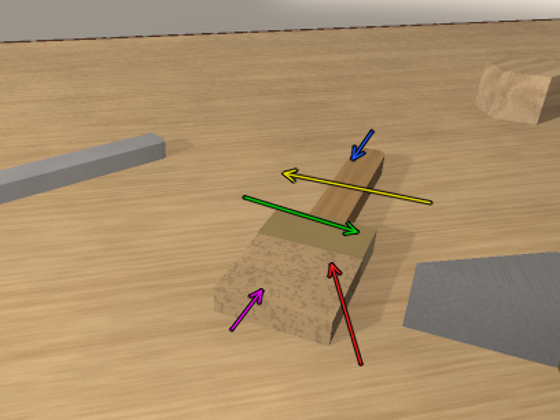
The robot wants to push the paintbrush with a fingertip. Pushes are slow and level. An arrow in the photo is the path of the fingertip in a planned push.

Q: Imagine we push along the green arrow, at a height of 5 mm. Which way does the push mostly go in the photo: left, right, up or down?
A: right

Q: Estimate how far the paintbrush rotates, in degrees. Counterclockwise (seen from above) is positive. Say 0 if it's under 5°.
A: -20
